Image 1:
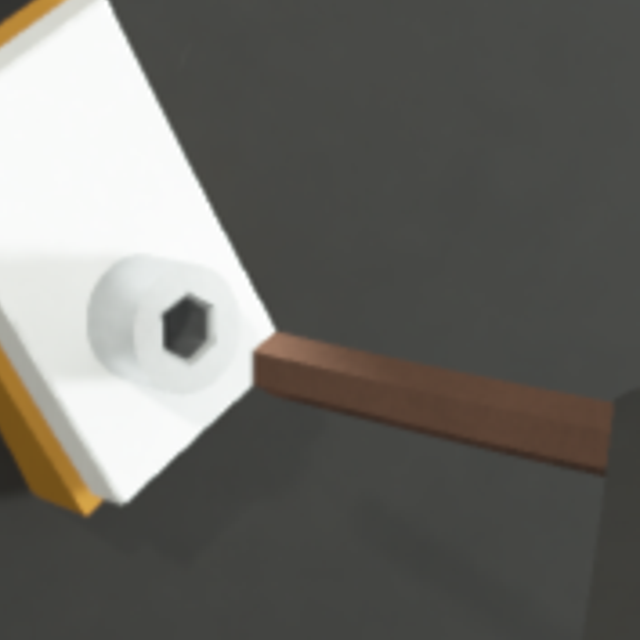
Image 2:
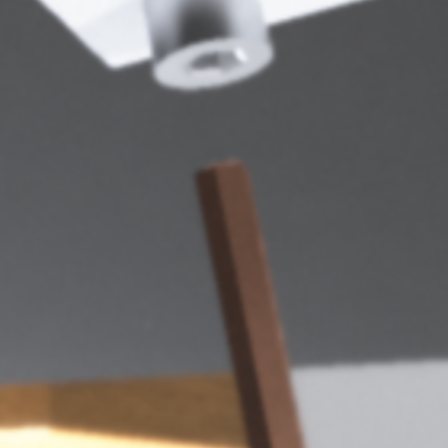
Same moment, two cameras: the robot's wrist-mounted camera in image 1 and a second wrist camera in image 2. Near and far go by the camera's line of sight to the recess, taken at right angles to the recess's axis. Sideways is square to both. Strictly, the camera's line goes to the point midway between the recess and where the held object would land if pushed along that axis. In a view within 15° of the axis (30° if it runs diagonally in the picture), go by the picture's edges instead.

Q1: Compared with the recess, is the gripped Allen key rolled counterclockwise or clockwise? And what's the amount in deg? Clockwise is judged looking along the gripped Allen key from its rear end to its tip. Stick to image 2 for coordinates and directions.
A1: 2° clockwise
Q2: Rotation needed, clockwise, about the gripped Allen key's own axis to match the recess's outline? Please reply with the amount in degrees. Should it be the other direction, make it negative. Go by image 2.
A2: -2
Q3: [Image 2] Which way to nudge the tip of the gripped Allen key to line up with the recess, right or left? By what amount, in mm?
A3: 2 mm right
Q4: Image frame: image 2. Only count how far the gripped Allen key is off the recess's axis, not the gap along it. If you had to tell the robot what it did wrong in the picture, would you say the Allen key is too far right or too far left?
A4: I'd say it's too far left.
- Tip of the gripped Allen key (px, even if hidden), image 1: (271,363)
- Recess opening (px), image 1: (188,329)
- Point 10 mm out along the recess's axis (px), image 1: (246,343)
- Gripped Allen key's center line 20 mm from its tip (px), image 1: (405,395)
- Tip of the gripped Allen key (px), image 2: (220,169)
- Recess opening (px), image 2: (214,63)
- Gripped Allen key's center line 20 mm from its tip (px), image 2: (254,335)
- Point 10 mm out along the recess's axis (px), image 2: (230,141)
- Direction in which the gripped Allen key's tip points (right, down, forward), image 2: [-0.21, -0.94, 0.27]
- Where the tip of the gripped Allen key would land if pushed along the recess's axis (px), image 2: (199,67)
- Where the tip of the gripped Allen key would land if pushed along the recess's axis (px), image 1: (194,344)
